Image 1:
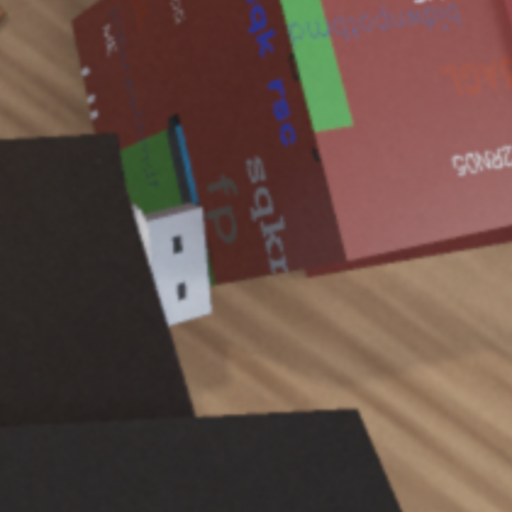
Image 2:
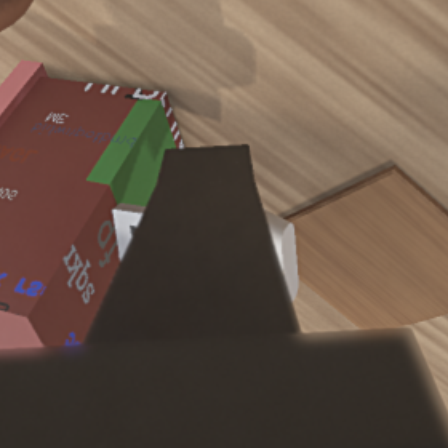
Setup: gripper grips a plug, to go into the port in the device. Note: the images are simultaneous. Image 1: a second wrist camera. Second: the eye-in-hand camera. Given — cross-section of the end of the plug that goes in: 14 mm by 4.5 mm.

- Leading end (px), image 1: [198, 255]
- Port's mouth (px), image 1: [181, 165]
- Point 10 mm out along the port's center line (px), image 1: [119, 176]
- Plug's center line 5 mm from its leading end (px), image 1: [165, 264]
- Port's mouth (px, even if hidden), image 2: [135, 231]
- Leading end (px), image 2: [122, 236]
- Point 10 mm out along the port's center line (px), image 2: [176, 240]
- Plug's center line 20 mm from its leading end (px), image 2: [214, 251]
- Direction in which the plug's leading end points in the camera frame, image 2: [-0.89, -0.04, 0.45]
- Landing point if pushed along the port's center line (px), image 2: [95, 230]
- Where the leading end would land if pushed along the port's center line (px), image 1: [238, 247]

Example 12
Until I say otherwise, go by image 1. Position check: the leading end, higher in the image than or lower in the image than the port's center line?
Lower

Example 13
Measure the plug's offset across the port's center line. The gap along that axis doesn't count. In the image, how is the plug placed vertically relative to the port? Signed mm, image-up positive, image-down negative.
-12.1 mm

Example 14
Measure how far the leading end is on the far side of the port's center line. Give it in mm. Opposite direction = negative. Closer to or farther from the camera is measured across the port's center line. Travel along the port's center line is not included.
-10.9

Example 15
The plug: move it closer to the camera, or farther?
Farther

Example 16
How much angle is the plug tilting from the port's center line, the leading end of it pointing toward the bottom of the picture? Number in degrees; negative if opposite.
-3.4

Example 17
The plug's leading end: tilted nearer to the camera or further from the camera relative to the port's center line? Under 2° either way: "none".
none

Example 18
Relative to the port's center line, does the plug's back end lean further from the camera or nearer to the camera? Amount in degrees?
0.0°

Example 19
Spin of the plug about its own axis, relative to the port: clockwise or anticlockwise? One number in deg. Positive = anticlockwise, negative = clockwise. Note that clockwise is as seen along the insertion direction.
-21.8
